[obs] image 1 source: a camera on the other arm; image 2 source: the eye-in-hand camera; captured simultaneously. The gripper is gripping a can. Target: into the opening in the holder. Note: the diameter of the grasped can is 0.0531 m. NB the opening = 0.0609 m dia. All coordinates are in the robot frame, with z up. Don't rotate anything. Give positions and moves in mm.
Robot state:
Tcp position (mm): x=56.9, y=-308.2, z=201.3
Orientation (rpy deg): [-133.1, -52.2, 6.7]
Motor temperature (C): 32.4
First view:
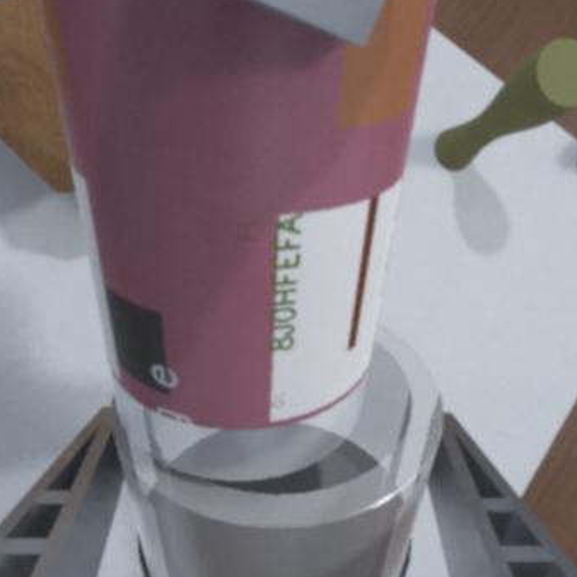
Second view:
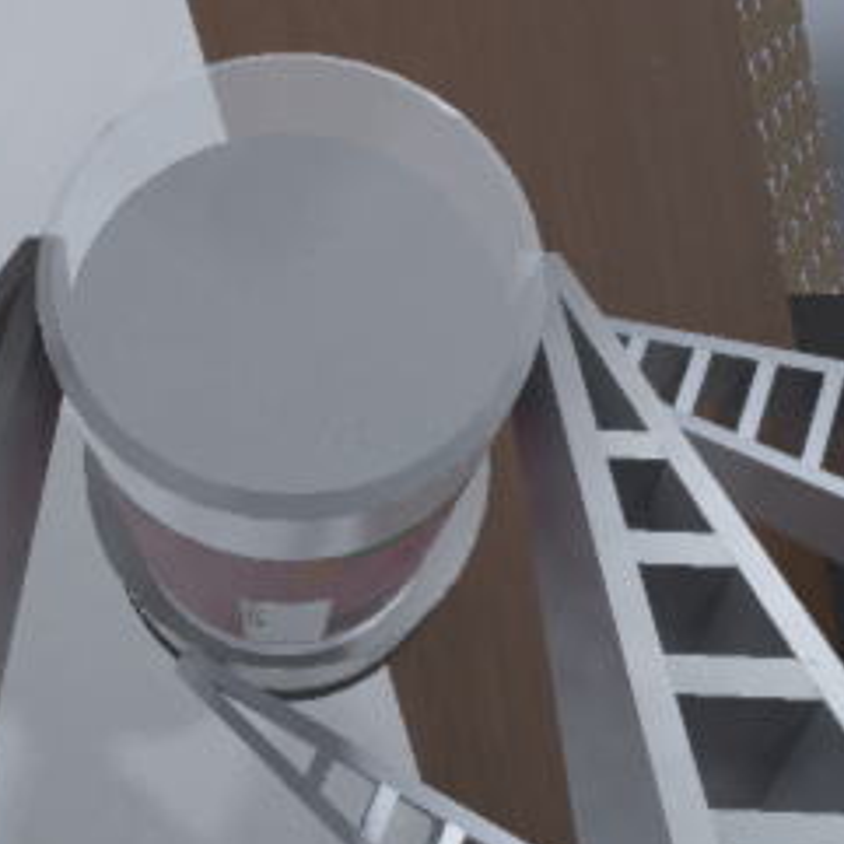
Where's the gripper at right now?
x=56.9, y=-308.2, z=201.3

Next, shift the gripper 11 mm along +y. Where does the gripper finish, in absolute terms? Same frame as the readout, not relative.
x=56.9, y=-297.2, z=201.3
